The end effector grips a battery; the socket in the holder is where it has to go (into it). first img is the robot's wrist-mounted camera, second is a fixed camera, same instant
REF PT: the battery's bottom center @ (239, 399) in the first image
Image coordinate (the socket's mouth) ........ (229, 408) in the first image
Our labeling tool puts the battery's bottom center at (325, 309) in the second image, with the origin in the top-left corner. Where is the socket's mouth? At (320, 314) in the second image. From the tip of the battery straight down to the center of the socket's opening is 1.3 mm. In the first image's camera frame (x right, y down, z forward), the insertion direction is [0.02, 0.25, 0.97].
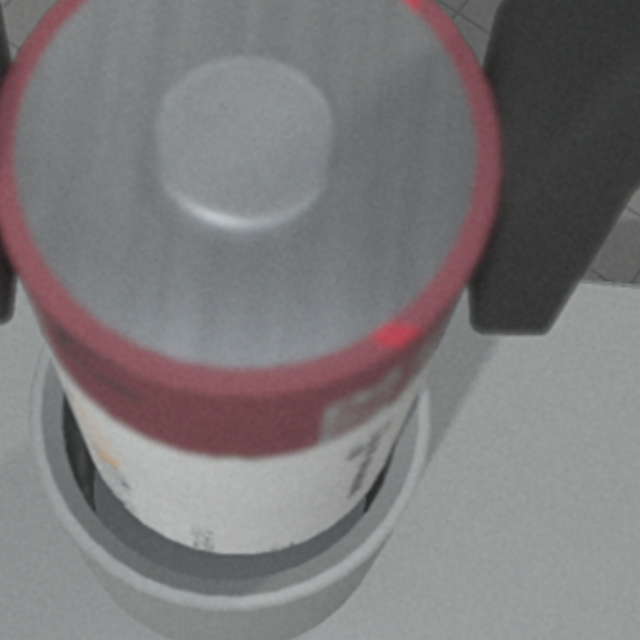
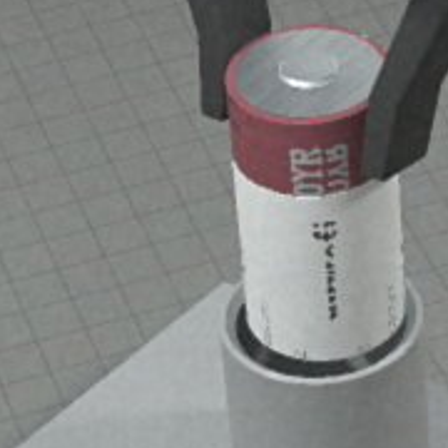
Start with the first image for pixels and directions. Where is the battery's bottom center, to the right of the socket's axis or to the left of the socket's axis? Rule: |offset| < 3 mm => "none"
none
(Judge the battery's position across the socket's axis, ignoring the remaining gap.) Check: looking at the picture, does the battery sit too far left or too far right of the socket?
Too far right
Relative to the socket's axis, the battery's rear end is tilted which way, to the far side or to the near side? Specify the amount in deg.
0°
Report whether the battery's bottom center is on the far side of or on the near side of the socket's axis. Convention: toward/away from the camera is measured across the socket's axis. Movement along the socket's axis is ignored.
far side
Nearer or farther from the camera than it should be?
farther
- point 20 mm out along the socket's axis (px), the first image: (229, 352)
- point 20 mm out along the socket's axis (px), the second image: (314, 239)
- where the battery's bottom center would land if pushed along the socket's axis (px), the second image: (326, 314)
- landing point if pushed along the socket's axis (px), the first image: (238, 402)
